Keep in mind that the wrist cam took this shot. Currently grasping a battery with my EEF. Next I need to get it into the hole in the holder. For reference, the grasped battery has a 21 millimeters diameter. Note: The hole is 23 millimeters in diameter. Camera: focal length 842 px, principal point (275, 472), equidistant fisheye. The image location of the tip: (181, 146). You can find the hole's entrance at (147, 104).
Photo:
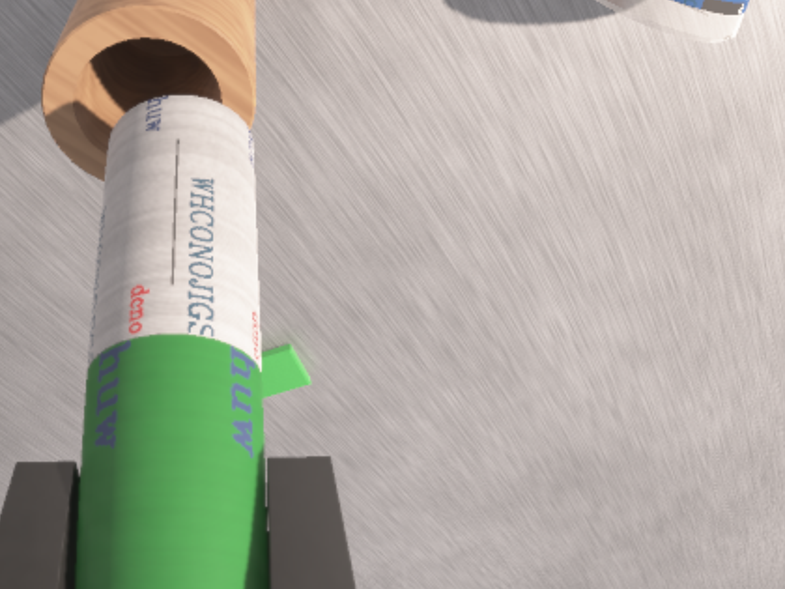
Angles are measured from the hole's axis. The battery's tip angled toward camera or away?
toward
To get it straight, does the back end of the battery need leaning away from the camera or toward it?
Toward the camera
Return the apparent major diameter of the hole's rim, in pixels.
149
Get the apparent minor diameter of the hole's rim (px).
127
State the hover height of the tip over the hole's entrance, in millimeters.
9.5
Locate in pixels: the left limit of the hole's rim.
(73, 95)
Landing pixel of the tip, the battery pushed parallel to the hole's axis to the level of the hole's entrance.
(185, 115)
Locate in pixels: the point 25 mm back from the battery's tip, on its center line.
(176, 283)
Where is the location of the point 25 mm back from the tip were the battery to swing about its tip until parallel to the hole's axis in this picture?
(168, 250)
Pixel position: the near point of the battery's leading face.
(192, 94)
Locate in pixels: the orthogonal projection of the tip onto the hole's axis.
(140, 135)
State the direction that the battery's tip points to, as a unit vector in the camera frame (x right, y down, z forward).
[-0.04, -0.92, 0.39]
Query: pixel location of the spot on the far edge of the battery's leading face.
(171, 193)
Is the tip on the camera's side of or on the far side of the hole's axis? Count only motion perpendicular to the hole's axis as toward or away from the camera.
far side
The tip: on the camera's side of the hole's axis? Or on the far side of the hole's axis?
far side
